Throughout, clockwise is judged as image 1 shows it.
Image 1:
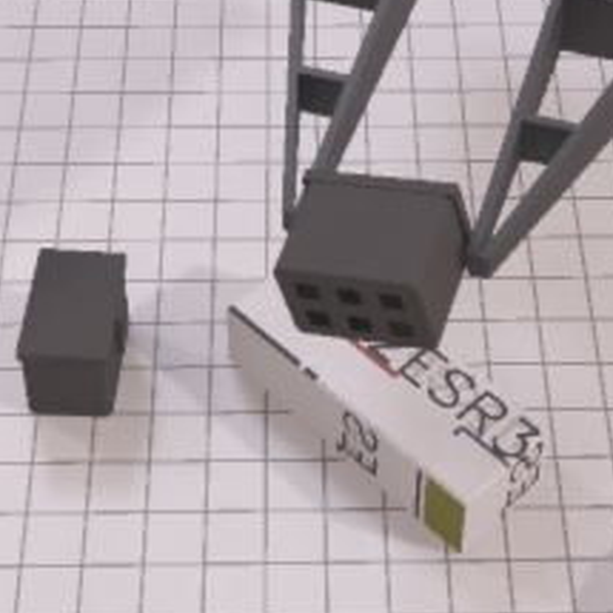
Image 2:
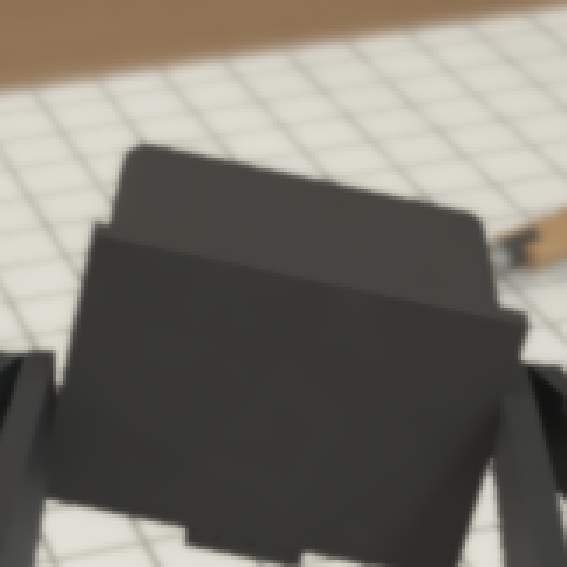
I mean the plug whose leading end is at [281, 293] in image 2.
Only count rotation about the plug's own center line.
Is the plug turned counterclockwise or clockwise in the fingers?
counterclockwise
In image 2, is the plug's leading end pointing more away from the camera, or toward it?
away
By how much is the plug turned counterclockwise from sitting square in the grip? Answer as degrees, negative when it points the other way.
11.3
